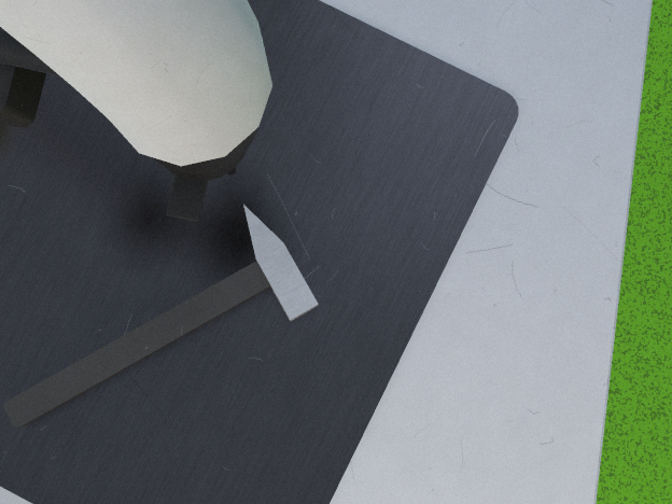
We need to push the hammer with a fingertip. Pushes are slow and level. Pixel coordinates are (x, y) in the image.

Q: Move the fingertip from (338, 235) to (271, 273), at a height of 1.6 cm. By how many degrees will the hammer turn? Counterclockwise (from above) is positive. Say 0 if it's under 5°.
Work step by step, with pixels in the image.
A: In the image, it goes mostly left.
The center of mass is at (261, 279).
The push's line passes through the center of mass.
Pushing left, through the center of mass, slides it with almost no turn.
Answer: 0
